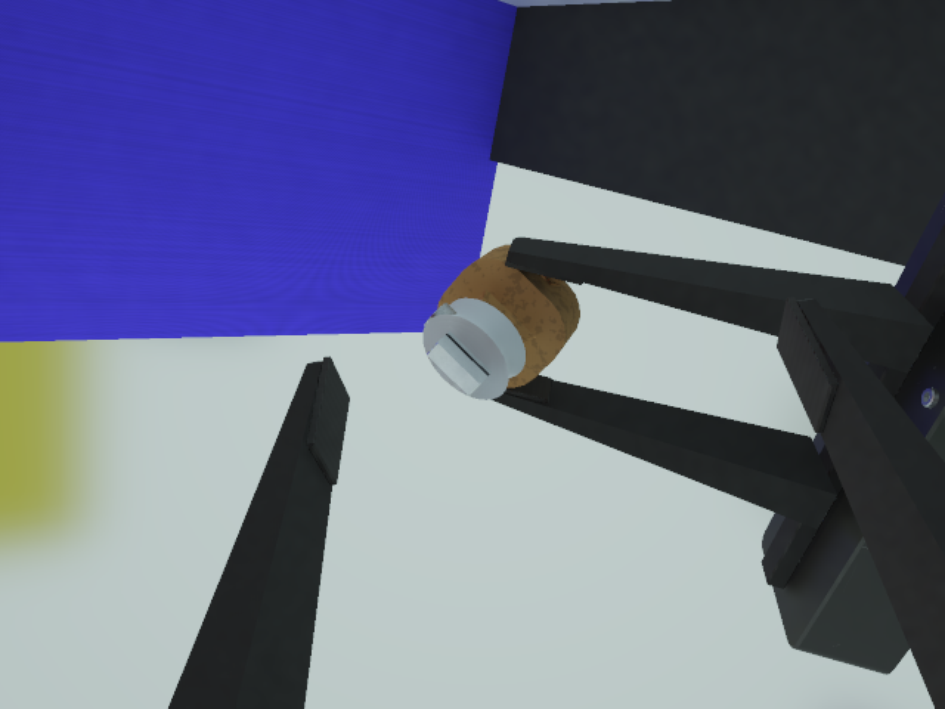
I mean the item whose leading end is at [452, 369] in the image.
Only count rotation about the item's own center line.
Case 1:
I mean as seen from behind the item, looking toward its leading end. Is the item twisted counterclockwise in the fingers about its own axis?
Yes
